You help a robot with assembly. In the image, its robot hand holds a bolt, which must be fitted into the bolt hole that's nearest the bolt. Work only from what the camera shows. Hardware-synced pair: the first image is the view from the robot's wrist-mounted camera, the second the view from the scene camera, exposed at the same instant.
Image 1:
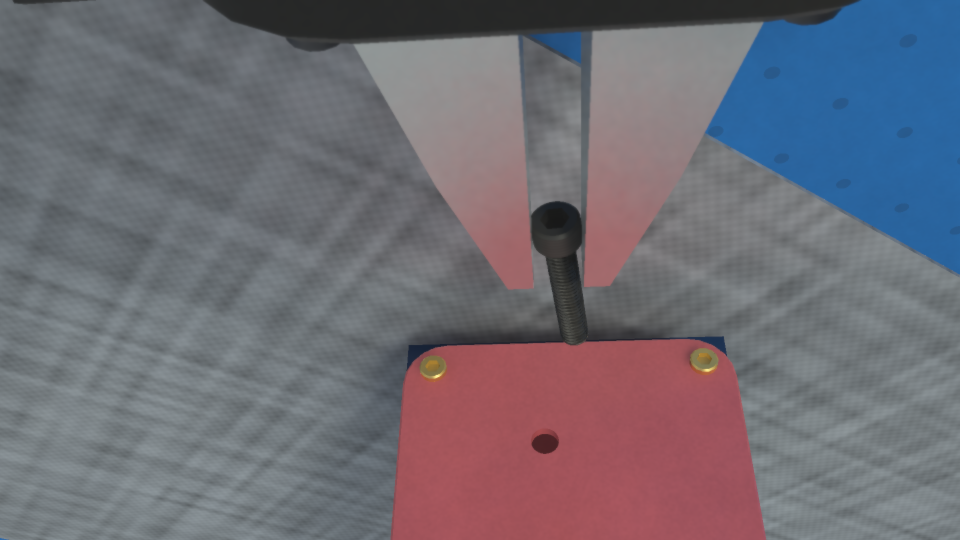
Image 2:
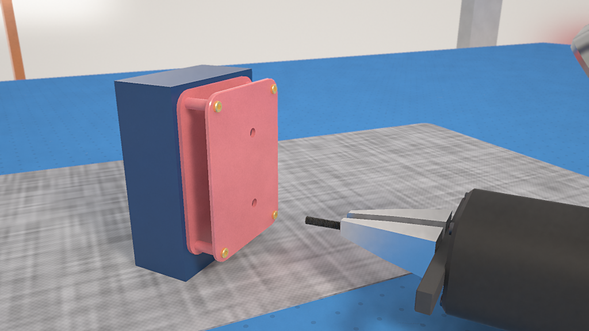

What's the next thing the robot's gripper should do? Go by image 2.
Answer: Swing the bolt's tail end 3° toward the bottom of the picture and 5° nearer to the camera, pivoting on its tip. Shift the bolt 2.5 mm toward the top of the picture and 4.3 mm further from the camera. Then slide it straight in.
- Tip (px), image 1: [574, 334]
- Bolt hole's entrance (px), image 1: [544, 441]
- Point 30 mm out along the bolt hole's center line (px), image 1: [540, 345]
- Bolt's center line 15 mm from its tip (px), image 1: [563, 271]
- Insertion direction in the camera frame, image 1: [0.08, 0.61, 0.79]
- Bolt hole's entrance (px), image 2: [254, 203]
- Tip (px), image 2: [306, 219]
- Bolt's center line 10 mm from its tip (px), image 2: [326, 223]
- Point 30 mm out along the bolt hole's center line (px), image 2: [306, 214]
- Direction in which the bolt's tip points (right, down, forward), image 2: [-0.93, -0.13, 0.35]
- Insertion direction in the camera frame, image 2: [-0.89, -0.16, 0.43]
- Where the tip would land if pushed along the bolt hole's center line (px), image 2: [249, 207]
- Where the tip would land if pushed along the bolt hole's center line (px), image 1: [574, 439]
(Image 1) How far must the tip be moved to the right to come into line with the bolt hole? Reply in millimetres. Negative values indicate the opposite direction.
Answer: -5.0
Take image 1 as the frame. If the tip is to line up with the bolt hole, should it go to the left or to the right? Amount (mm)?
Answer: 5.0 mm left
